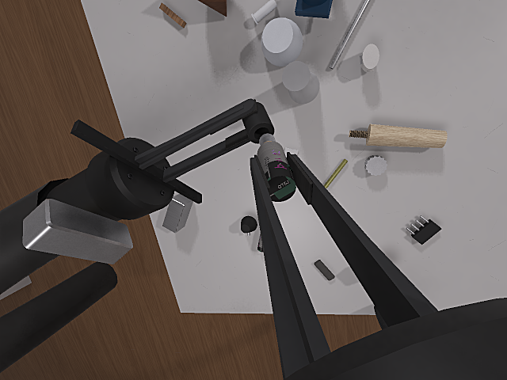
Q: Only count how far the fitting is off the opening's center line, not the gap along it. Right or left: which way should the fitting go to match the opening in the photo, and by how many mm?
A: Left, 1.6 mm
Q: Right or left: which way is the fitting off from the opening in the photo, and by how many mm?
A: Right, 1.6 mm
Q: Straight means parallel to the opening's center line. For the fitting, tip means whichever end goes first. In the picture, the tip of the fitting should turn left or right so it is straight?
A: left
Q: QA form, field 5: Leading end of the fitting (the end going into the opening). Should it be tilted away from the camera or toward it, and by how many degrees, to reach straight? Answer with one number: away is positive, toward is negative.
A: -17.5°
